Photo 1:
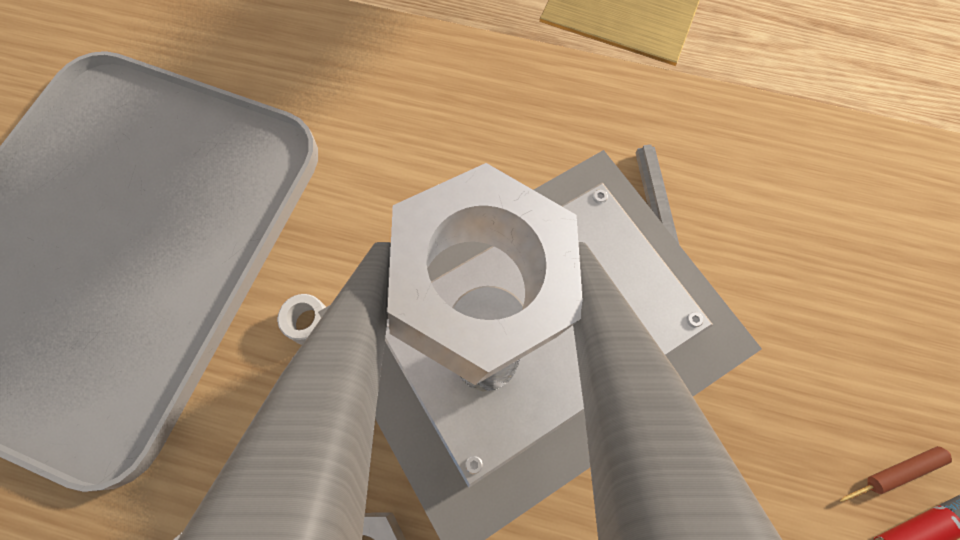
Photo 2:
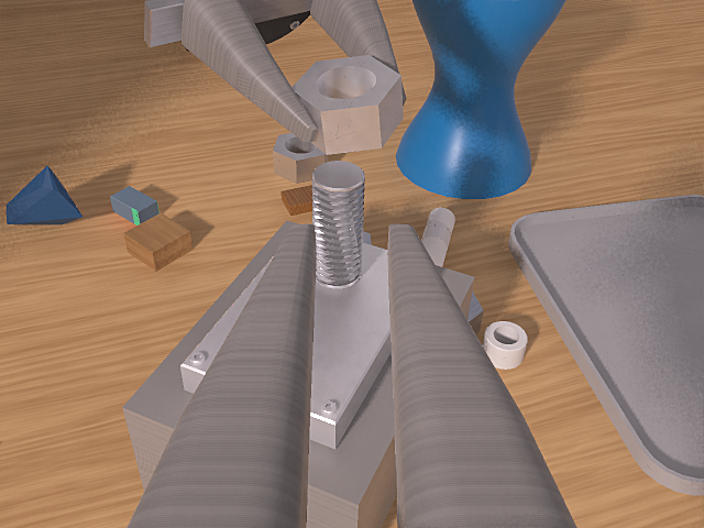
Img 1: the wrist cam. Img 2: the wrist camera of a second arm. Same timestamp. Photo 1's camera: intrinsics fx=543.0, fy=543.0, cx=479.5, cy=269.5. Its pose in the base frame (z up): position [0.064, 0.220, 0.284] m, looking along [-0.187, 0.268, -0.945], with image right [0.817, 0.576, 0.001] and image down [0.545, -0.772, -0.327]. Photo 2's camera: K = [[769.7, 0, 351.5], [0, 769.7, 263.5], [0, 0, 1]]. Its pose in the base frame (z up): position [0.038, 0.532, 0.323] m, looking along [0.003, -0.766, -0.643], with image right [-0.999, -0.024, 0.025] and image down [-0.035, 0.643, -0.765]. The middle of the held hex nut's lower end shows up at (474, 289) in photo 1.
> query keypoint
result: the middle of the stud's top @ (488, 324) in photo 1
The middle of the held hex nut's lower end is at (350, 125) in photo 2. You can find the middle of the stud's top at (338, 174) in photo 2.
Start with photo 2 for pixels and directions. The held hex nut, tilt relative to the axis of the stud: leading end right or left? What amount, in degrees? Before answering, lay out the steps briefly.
Leading end at (350, 125)
20 mm back along its center line: (345, 82)
If it were straight, that would be at (351, 81)
The difference has a component of 5.8 px left
At about 2.51 px/mm, that's 5.8 / 2.51 = 2.3 mm
Its tail end leans asin(2.3 / 20) = 7° that way, so its leading end points right
So: Right, 7°
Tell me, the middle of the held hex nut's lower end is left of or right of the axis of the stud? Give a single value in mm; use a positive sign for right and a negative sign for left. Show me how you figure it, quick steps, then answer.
Leading end at (350, 125), stud at (338, 174)
Gap along the axis ≈ 24.4 mm
Pushed straight on, it lands at (349, 174)
Its miss has a component of 10.5 px right
Scale that way ≈ 2.29 px/mm
Offset = 10.5 / 2.29 = 4.6 mm
So: 4.6
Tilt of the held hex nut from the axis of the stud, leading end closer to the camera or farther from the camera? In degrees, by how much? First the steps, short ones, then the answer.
If it were straight, the held hex nut would be seen about 60° from end-on
It's seen about 56° from end-on
Its tail end leans 60 - 56 = 4° closer to the camera, so its leading end points farther from the camera
So: Farther, 4°
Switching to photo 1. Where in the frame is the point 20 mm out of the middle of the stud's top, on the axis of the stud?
(490, 305)
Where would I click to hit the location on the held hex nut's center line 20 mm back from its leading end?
(486, 261)
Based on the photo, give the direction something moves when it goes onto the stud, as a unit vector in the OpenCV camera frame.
[0.00, 0.33, 0.94]
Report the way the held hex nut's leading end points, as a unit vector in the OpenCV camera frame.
[-0.14, 0.32, 0.94]
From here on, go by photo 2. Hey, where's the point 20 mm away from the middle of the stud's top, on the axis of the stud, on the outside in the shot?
(339, 134)
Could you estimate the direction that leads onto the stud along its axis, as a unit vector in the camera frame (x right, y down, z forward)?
[-0.03, 0.77, 0.64]
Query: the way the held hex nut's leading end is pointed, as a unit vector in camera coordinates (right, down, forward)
[0.09, 0.72, 0.69]
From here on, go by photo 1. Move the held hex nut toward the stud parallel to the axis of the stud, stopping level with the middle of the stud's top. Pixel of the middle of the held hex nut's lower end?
(475, 315)
